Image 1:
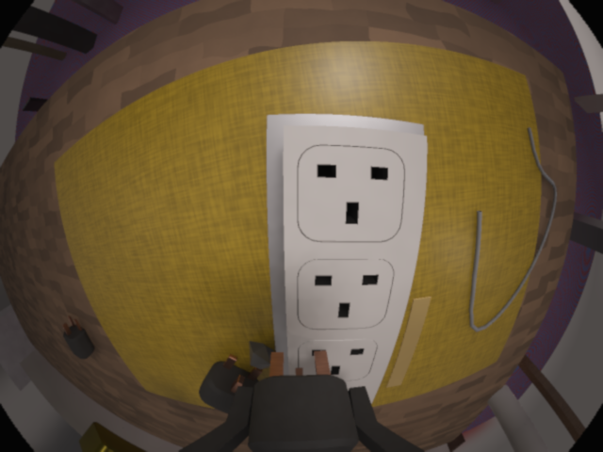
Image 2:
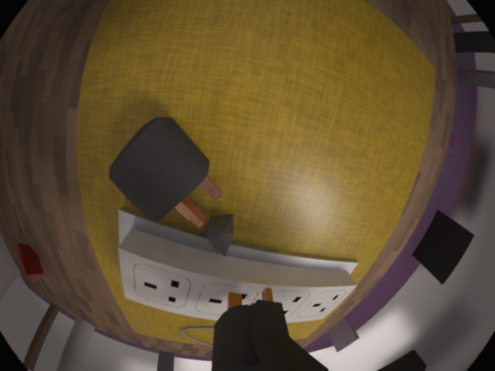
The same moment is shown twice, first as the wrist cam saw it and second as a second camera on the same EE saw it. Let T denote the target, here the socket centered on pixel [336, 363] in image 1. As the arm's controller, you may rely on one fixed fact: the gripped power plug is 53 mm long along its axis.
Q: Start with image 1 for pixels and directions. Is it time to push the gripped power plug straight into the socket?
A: Not yet. Tilt the gripped power plug's tail end 4° left and 4° towards the camera, pivoting on its tip. Shift the gripped power plug 21.3 mm right and 8.6 mm away from the camera. Then guide it straight in.

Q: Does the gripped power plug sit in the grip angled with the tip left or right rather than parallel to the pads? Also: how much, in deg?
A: Left, 2°

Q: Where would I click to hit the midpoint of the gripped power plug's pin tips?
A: (299, 363)

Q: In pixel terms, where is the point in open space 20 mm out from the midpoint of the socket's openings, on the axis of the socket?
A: (339, 389)

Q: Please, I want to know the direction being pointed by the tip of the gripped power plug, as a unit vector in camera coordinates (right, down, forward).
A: [-0.04, -0.30, 0.95]

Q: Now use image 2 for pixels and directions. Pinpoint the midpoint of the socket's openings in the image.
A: (225, 302)

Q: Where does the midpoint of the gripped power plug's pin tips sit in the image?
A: (245, 295)

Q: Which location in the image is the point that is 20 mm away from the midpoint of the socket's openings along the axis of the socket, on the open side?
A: (226, 325)

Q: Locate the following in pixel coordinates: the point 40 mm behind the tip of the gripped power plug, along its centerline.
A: (248, 353)

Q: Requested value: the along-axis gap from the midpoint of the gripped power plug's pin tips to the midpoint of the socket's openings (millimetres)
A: 6.6 mm

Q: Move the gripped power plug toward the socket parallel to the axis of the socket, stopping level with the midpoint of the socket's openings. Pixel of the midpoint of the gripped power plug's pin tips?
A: (244, 288)

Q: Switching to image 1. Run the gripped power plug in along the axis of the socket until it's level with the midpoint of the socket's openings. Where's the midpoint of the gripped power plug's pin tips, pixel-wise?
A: (299, 355)
